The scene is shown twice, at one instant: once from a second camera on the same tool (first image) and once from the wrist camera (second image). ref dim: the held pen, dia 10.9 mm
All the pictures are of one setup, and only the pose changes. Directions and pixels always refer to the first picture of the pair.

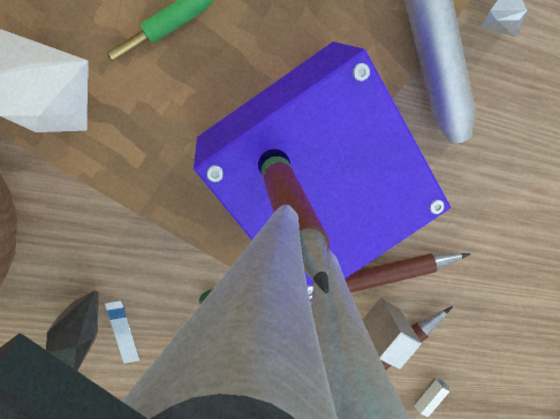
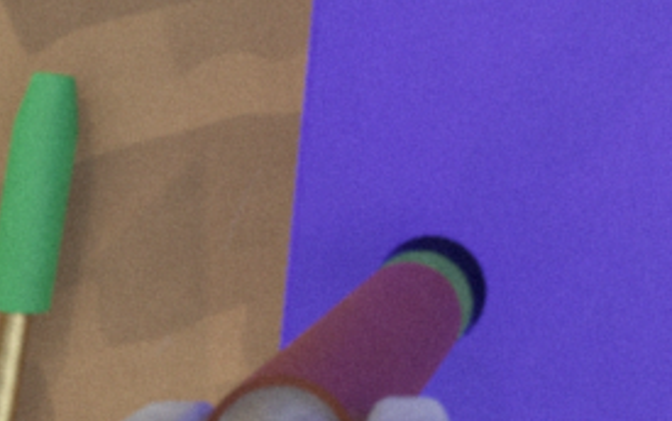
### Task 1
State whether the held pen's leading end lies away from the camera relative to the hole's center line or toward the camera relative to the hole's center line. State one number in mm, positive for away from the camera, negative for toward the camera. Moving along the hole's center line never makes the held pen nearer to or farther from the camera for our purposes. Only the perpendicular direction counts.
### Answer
-0.1
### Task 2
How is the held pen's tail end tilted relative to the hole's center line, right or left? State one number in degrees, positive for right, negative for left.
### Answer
0
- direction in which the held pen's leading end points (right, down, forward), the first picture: [-0.21, -0.41, 0.89]

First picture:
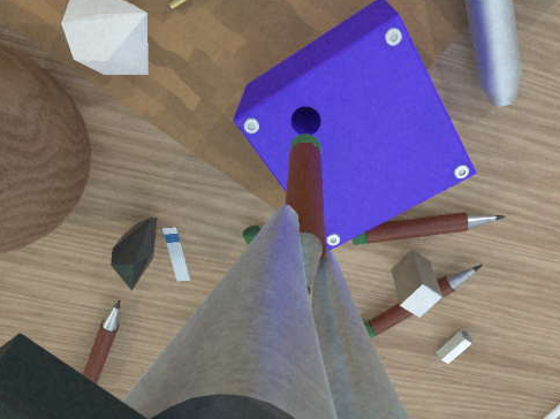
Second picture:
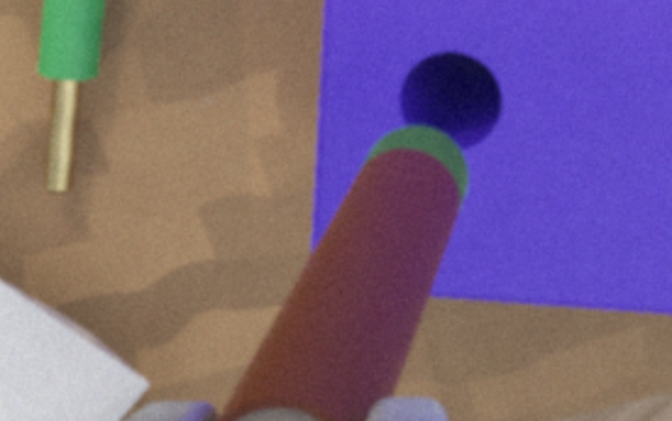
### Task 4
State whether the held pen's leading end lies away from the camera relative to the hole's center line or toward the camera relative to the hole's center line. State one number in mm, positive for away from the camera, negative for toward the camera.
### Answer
0.0
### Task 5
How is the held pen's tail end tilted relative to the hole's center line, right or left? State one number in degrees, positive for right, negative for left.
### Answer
0
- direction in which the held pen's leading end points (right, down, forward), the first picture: [-0.03, -0.53, 0.84]
